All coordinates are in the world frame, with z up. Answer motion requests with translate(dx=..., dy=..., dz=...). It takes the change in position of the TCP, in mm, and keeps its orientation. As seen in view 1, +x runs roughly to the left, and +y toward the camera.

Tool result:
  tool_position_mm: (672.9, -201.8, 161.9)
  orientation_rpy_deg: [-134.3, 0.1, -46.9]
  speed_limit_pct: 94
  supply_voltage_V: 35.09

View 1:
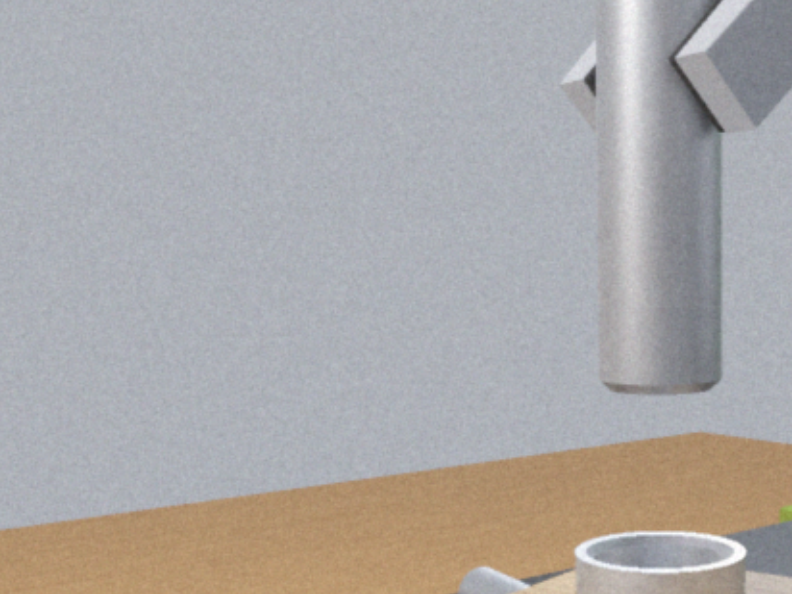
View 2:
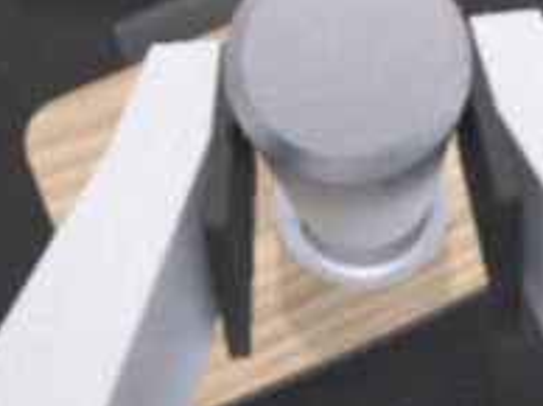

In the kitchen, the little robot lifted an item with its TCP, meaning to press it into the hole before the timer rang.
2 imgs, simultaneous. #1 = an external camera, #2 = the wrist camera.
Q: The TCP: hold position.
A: translate(dx=0.0, dy=0.0, dz=0.0)
